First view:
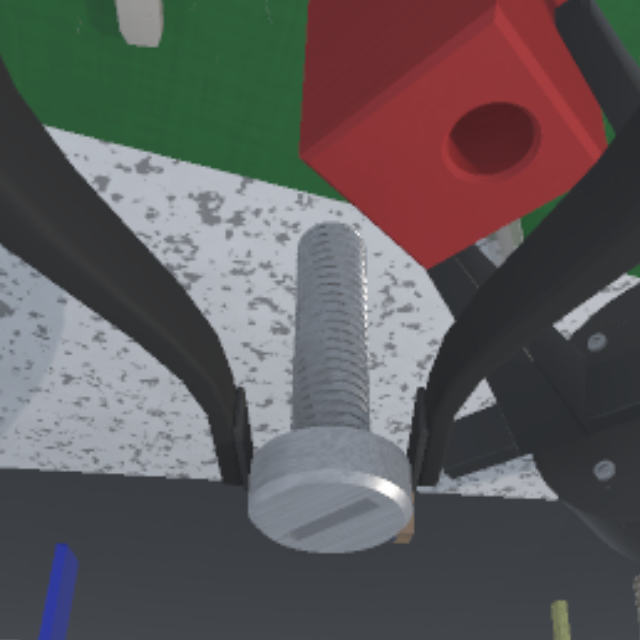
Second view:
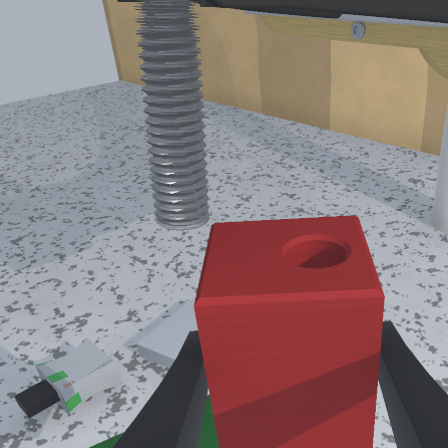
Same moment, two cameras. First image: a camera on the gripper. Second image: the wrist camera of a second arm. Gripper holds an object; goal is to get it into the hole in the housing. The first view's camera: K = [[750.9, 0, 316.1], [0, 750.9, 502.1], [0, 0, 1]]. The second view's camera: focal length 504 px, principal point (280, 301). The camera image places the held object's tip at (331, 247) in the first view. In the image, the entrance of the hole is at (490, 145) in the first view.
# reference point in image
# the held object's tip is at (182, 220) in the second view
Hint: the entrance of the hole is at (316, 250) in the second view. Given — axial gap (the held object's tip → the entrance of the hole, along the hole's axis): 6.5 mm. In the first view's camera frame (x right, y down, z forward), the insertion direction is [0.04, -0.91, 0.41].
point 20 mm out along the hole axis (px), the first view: (498, 243)
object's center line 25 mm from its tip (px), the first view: (330, 359)
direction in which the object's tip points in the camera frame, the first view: [0.01, -0.87, 0.50]
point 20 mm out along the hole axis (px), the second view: (315, 160)
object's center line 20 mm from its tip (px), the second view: (175, 126)
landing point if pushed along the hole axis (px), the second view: (187, 246)
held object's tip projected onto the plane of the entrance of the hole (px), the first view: (332, 219)
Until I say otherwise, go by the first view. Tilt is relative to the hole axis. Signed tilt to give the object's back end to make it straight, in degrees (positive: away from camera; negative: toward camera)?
+5°
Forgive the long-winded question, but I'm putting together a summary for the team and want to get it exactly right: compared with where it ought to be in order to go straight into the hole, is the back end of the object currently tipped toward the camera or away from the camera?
Toward
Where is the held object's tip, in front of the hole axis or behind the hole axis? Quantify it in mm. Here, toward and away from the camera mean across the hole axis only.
13 mm behind
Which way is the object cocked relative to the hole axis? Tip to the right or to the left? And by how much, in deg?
2° left
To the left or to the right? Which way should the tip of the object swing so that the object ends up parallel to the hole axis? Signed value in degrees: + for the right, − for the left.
2
